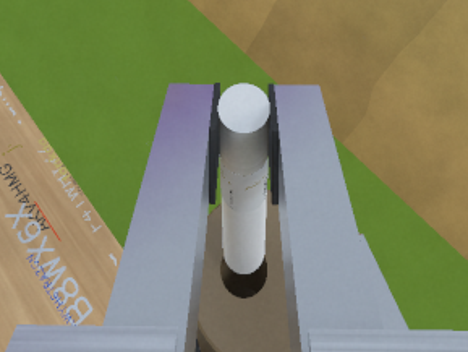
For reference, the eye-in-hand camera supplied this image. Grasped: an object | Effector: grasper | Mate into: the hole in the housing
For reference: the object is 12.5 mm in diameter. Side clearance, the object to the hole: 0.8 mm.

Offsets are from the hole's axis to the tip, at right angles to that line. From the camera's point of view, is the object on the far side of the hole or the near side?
The far side
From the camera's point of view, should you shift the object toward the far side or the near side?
The near side
